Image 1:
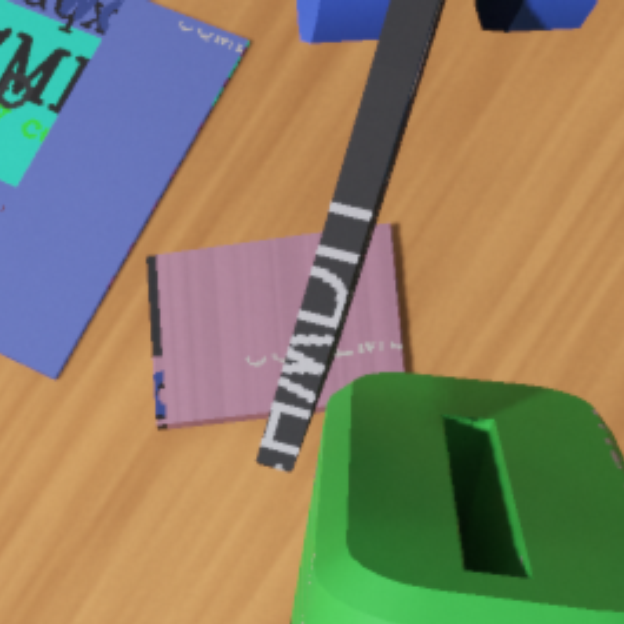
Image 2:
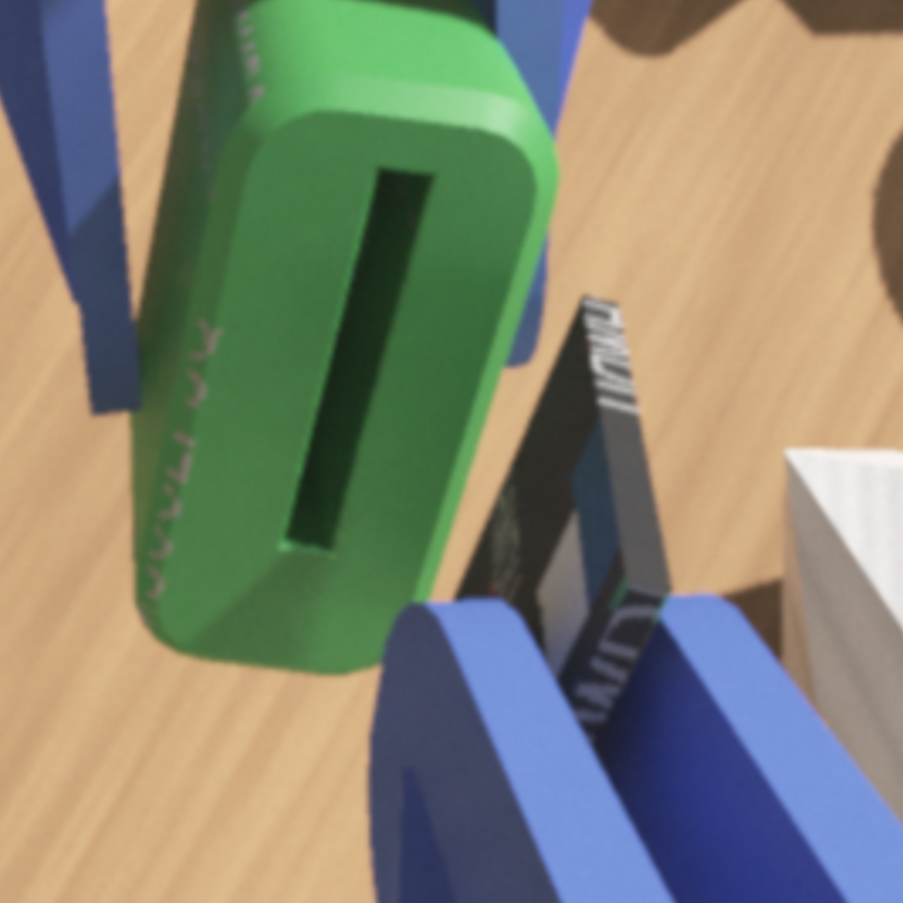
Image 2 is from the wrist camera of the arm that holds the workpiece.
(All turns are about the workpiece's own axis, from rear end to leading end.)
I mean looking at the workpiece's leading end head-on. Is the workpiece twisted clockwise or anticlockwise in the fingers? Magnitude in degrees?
Anticlockwise, 12 degrees
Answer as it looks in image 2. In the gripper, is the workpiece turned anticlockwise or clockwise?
Clockwise
